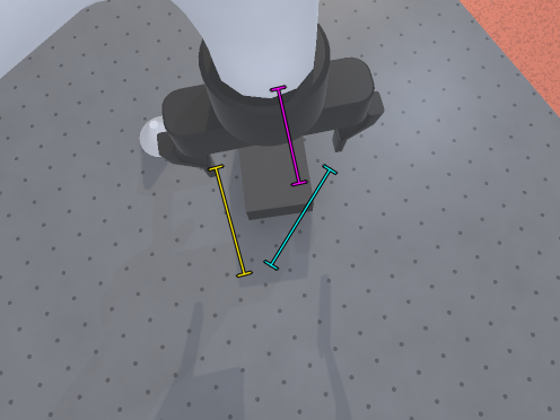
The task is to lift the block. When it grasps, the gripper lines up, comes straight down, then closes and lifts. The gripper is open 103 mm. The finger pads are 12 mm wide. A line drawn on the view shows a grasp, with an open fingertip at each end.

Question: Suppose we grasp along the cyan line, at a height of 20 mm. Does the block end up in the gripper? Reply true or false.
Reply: false
